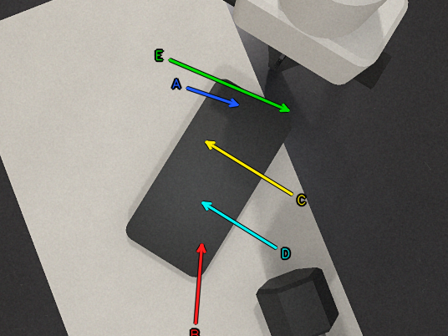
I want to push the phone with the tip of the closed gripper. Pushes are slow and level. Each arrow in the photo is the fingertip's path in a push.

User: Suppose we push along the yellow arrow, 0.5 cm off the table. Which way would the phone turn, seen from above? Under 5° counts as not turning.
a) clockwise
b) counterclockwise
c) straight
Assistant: b
